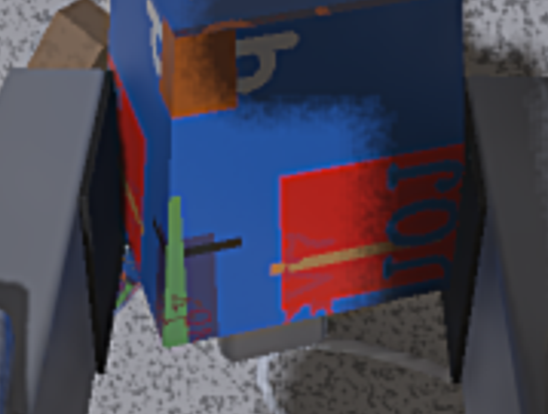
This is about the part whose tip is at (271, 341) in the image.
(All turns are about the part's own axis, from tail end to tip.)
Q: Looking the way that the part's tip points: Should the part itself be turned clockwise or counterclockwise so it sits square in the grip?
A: clockwise
